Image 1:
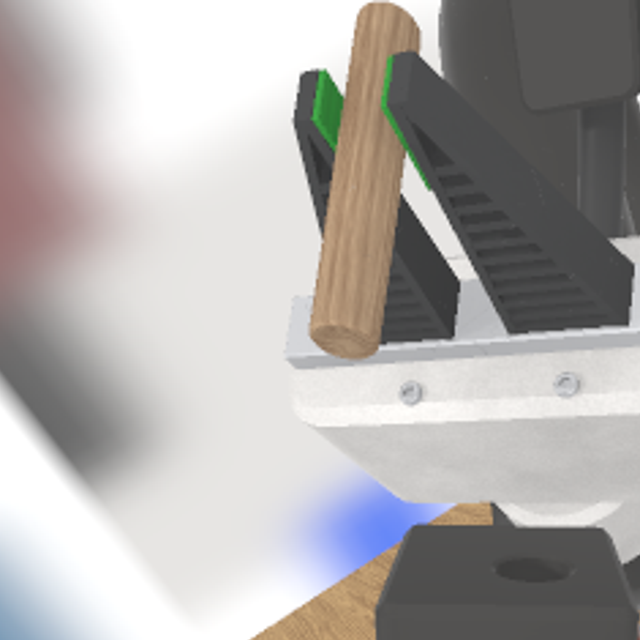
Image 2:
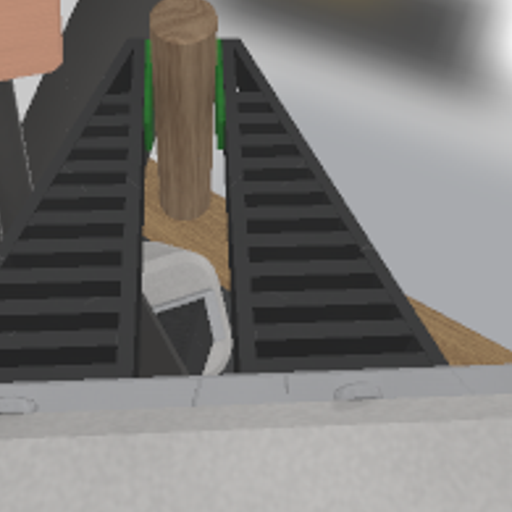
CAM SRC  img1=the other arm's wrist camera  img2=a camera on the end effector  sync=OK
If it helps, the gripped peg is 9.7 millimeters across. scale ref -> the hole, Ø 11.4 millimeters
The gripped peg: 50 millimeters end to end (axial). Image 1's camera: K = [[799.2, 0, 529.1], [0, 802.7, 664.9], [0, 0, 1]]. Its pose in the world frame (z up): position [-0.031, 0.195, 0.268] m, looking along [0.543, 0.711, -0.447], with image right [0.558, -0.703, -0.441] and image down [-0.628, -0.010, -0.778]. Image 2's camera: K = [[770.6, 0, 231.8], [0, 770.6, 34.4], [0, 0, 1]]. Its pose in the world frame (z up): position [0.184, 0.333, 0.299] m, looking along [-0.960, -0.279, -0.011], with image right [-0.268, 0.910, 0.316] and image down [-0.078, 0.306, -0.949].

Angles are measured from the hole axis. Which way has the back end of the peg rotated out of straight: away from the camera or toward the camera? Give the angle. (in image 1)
Away from the camera, 33.9°

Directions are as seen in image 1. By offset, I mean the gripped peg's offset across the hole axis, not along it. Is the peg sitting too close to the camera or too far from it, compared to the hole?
Too far

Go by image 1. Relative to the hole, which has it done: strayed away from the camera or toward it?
away

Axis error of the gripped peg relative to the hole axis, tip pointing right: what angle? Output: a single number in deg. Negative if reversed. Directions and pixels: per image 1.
-8.2

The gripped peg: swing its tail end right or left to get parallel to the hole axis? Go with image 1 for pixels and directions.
left
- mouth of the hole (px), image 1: [533, 567]
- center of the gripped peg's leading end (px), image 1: [343, 343]
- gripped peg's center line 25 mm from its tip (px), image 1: [367, 182]
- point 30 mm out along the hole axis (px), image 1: [539, 346]
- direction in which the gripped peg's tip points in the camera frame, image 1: [-0.10, 0.98, -0.14]
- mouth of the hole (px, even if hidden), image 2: [57, 349]
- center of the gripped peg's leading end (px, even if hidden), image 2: [185, 199]
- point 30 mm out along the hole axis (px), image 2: [31, 211]
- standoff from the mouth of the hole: 28.9 mm
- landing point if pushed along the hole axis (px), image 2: [202, 332]
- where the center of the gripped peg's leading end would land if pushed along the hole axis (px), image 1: [358, 542]
